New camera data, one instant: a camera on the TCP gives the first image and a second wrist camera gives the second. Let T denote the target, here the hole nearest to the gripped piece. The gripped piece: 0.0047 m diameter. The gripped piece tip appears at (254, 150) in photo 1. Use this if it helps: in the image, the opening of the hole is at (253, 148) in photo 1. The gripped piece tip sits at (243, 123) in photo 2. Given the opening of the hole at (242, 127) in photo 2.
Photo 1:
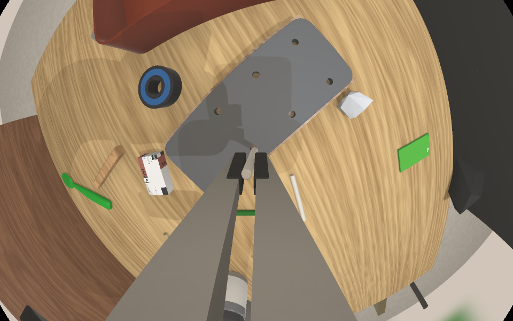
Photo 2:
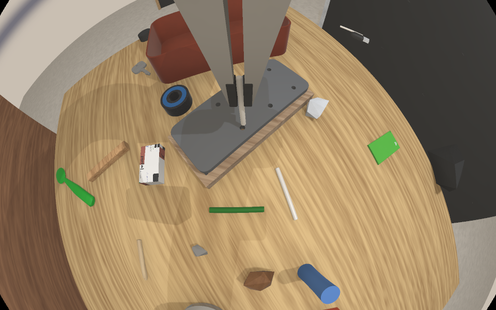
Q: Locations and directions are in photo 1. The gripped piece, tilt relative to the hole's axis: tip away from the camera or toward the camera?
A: away

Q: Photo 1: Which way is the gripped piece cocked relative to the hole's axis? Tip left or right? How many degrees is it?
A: right, 2°

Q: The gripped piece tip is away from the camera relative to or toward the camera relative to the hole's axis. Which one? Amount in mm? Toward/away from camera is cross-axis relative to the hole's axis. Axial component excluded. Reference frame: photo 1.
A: toward, 0.8 mm
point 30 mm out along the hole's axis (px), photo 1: (251, 161)
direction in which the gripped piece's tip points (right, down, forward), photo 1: [0.05, -0.23, 0.97]
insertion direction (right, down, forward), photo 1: [0.03, -0.32, 0.95]
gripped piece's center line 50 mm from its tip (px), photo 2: (239, 85)
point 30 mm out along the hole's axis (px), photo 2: (240, 111)
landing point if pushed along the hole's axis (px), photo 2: (243, 127)
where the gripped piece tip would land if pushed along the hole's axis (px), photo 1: (254, 147)

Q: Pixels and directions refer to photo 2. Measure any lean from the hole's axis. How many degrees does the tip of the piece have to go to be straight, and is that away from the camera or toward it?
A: 5°, away from the camera

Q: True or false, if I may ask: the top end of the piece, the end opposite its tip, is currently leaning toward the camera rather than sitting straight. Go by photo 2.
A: False

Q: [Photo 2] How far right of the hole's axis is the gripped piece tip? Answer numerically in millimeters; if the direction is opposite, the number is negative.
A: 1.3
